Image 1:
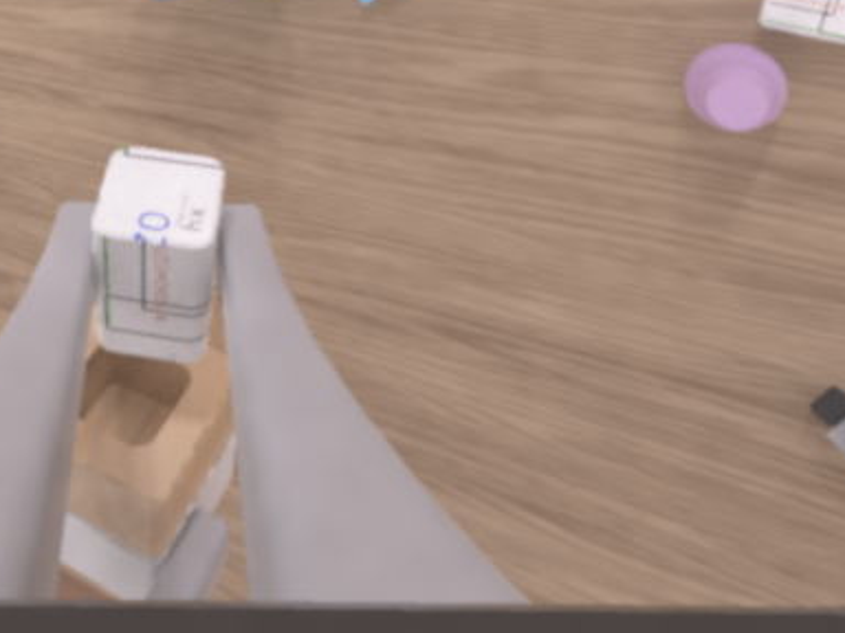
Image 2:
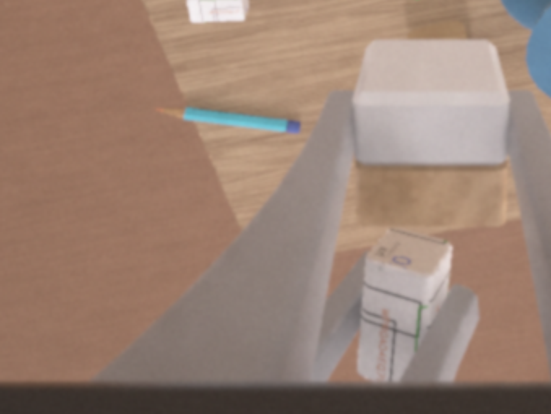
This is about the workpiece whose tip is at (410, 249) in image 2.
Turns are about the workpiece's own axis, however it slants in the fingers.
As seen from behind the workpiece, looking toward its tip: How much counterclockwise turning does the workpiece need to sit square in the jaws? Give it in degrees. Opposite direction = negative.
+9
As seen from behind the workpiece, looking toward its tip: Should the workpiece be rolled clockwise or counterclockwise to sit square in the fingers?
counterclockwise
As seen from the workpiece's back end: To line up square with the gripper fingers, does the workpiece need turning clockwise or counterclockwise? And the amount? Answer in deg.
counterclockwise, 9 deg
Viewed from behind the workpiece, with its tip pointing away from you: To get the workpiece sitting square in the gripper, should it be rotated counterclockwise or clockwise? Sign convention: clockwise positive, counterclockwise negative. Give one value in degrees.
-9
